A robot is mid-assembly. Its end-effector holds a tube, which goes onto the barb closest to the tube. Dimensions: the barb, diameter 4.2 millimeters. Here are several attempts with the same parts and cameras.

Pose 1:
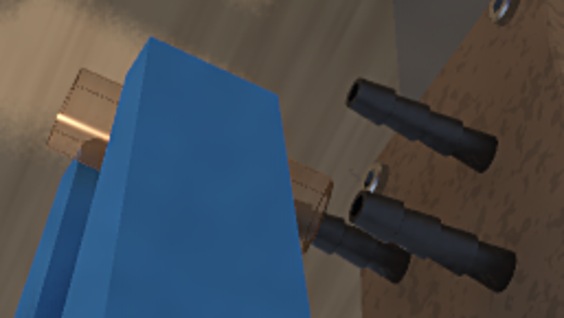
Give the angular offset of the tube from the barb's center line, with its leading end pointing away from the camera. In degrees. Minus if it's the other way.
-11.2

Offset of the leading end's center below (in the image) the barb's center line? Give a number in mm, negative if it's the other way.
2.5

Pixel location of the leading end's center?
[317, 218]

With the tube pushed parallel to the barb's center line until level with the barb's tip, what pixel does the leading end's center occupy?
[340, 228]

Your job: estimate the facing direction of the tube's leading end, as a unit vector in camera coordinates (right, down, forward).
[0.91, 0.41, 0.03]

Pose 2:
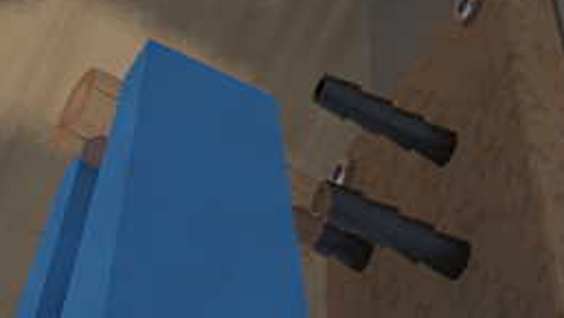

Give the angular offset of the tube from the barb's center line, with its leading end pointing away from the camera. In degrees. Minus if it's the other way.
2.5

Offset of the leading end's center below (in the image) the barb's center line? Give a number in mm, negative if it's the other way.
2.7

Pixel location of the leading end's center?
[310, 223]

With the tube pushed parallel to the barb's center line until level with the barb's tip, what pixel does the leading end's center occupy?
[313, 225]

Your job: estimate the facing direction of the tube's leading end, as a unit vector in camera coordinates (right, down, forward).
[0.84, 0.49, 0.26]

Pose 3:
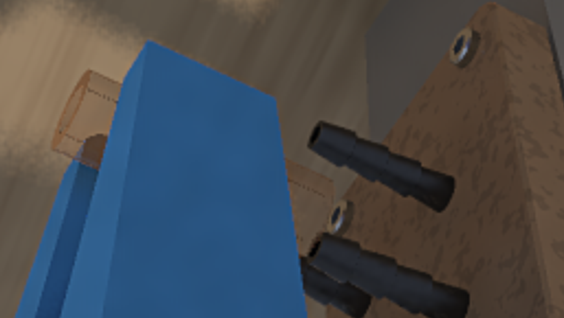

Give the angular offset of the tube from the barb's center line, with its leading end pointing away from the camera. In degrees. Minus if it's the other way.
0.0

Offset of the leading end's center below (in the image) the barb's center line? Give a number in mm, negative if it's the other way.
-2.5

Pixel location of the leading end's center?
[315, 218]

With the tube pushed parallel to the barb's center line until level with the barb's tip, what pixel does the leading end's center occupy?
[330, 225]

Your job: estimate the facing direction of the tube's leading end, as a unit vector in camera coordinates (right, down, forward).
[0.87, 0.45, 0.22]

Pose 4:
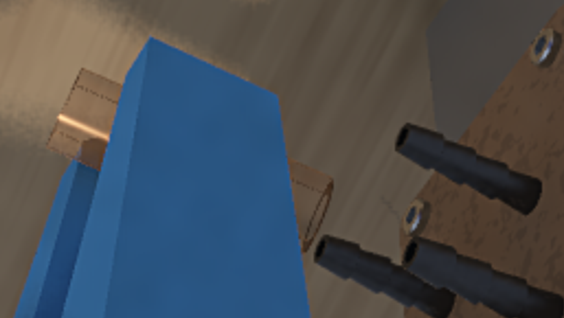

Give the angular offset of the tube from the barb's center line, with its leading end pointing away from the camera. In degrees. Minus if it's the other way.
-10.4

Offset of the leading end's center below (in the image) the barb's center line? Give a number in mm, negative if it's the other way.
0.6

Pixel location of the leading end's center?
[317, 217]

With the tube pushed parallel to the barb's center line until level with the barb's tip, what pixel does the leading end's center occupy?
[412, 259]

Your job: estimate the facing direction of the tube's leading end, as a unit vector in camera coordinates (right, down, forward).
[0.91, 0.41, 0.05]

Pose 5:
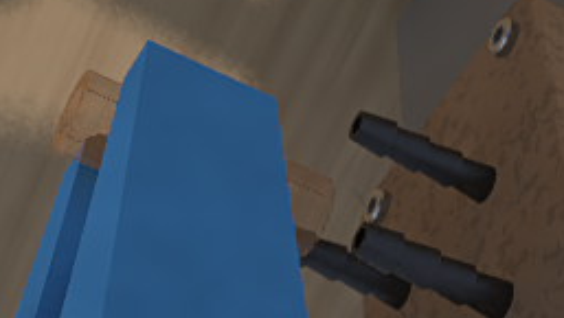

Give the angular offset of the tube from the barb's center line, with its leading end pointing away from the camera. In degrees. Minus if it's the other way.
0.0

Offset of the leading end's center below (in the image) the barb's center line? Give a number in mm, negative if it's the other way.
0.0

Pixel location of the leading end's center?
[315, 218]

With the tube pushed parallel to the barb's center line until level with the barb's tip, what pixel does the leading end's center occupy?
[359, 238]

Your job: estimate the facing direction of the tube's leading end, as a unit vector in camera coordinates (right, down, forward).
[0.87, 0.45, 0.22]
